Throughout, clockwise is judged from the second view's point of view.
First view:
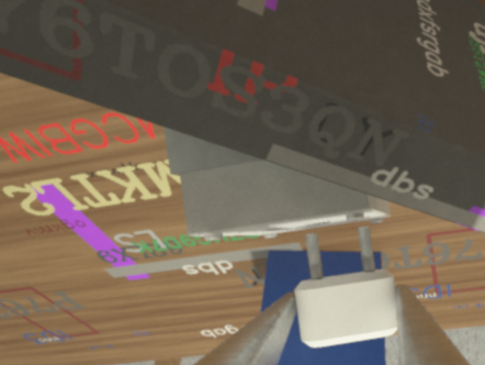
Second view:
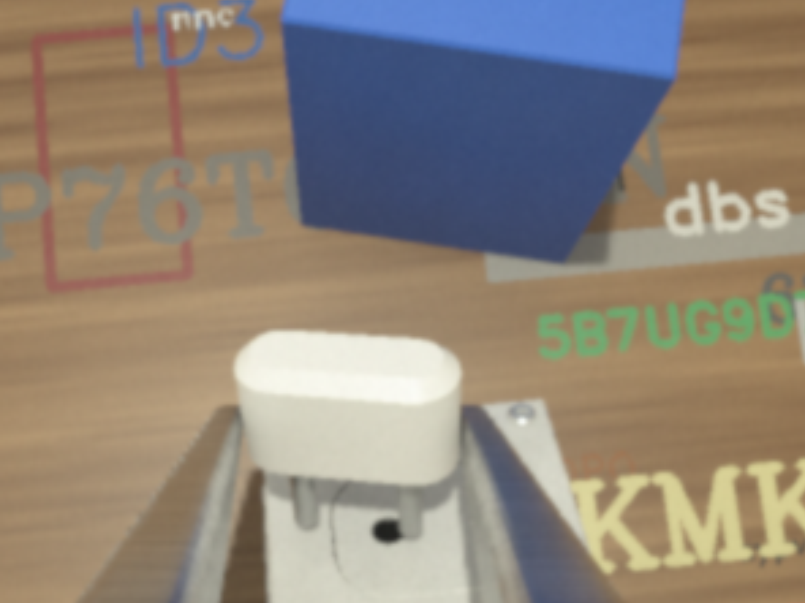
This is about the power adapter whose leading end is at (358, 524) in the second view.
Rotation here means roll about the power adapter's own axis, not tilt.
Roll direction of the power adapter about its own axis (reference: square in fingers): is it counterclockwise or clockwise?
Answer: clockwise

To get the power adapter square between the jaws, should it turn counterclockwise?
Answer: yes
